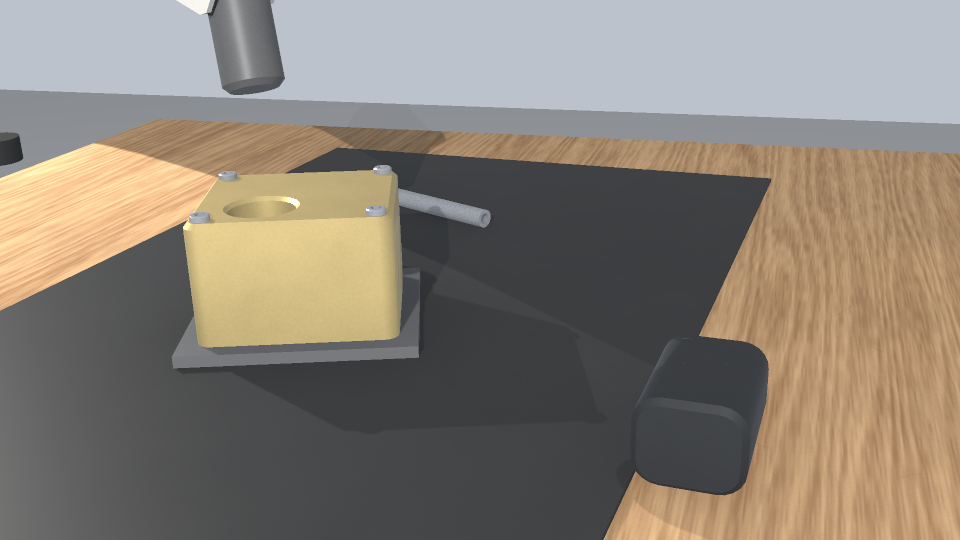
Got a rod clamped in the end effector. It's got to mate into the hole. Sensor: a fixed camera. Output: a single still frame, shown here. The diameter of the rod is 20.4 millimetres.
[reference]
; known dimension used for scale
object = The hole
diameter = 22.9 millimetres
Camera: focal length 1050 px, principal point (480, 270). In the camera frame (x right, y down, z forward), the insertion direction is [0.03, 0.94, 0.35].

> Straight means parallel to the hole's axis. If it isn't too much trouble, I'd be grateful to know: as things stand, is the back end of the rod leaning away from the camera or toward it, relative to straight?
Away
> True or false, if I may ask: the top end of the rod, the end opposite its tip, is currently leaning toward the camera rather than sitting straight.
False
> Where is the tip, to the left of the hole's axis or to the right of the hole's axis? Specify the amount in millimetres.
right, 1.7 mm
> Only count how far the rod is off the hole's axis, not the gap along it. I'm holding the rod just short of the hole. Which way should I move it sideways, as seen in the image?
Left.
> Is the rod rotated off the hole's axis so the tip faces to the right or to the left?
right
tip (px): (254, 89)
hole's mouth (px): (261, 206)
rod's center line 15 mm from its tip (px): (246, 43)
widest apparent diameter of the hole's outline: 69 px
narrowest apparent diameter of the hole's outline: 19 px
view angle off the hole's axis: 74°
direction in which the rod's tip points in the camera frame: [0.18, 0.98, 0.05]
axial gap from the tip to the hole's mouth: 39.2 mm
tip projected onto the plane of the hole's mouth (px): (266, 204)
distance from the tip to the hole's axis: 2.2 mm
